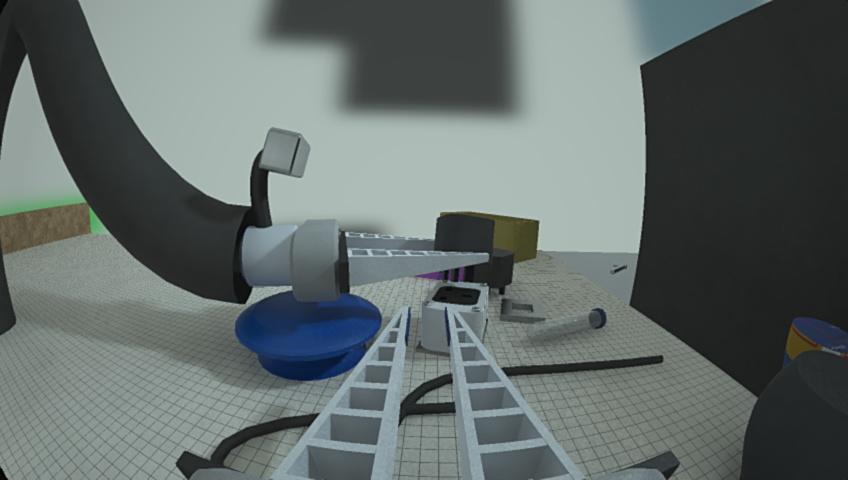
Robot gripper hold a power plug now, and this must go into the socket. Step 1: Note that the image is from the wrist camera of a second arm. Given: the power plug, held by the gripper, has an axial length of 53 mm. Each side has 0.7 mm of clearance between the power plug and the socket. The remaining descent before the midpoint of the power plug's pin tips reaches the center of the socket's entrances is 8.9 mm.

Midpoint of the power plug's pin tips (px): (459, 281)
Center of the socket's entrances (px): (457, 295)
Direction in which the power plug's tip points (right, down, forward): [-0.10, 0.99, -0.08]
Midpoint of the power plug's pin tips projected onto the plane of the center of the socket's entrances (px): (459, 291)

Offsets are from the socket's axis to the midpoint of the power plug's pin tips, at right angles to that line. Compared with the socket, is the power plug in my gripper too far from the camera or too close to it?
It's too far from the camera.

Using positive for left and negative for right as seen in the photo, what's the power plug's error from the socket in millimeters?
-1 mm

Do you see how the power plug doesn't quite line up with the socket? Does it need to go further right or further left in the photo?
It needs to go further left.

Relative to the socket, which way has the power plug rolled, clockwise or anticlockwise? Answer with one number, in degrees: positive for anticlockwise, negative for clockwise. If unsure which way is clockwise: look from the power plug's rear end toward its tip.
31.9

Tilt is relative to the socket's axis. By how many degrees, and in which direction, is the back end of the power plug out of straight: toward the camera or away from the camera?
15.0°, away from the camera

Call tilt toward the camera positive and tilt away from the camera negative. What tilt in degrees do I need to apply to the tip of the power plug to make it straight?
-15.0°

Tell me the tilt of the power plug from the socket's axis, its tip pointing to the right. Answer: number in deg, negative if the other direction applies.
-2.3

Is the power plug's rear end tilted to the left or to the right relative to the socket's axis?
Right
